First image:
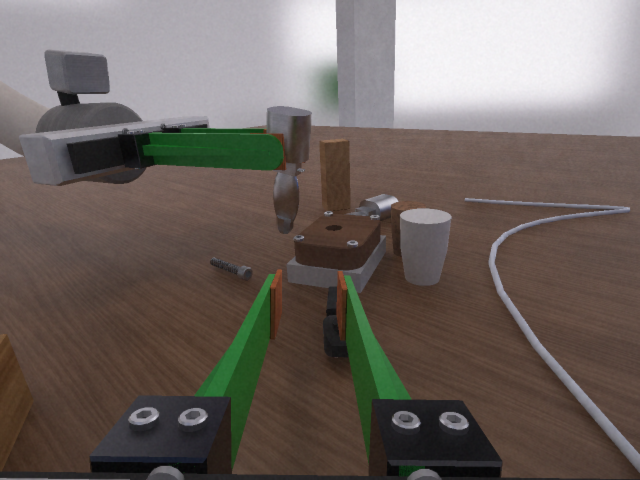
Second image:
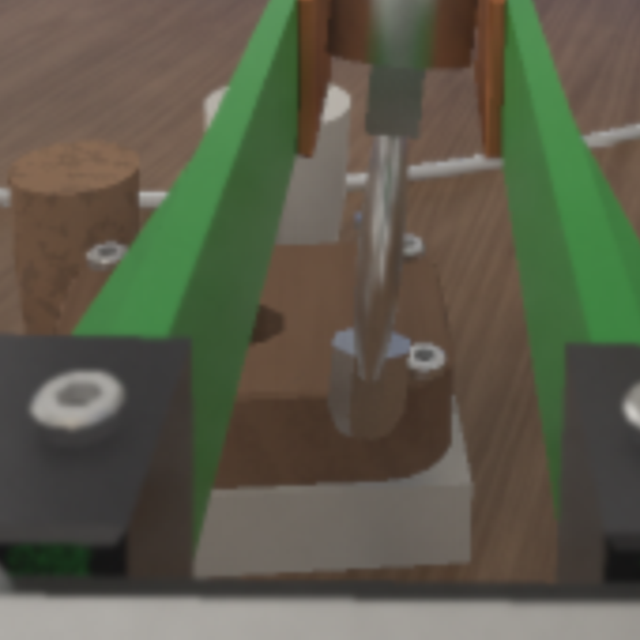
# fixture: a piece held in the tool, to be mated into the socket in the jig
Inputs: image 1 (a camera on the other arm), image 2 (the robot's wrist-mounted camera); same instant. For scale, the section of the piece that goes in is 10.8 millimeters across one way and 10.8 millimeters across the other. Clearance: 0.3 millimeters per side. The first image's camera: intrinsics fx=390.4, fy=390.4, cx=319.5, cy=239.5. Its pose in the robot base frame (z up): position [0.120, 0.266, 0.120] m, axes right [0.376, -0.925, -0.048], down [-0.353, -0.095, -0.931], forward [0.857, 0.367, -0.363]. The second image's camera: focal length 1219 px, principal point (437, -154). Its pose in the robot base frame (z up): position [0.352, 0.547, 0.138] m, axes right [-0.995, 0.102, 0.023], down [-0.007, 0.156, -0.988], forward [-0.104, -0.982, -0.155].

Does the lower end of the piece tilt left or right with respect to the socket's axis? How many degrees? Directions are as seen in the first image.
7° left
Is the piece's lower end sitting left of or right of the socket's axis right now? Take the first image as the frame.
left
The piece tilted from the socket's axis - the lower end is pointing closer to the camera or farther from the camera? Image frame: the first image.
farther
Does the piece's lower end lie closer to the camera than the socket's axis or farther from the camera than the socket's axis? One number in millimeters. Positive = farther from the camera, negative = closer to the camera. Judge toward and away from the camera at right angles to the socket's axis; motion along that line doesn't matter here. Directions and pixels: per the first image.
-3.7
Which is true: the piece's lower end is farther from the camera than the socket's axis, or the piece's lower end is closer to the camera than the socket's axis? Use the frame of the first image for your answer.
closer
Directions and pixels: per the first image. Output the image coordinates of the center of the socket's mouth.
(333, 227)
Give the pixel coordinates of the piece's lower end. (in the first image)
(284, 231)
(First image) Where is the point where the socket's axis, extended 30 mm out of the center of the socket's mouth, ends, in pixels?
(332, 185)
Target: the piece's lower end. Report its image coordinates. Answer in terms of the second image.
(364, 426)
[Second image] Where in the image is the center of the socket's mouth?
(248, 324)
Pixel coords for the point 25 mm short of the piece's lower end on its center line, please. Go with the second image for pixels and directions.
(380, 250)
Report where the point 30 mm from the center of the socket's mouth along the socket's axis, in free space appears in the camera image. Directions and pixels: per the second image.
(248, 151)
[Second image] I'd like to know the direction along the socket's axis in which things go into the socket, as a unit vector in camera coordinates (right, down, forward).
[-0.02, 0.99, 0.15]
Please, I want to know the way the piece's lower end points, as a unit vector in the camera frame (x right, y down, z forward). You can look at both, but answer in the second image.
[-0.09, 1.00, -0.03]
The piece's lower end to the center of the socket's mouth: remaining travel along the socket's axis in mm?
0.9 mm
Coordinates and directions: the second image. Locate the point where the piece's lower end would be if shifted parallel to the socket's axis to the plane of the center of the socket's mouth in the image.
(364, 432)
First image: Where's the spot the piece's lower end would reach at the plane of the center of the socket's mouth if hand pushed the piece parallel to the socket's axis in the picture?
(284, 232)
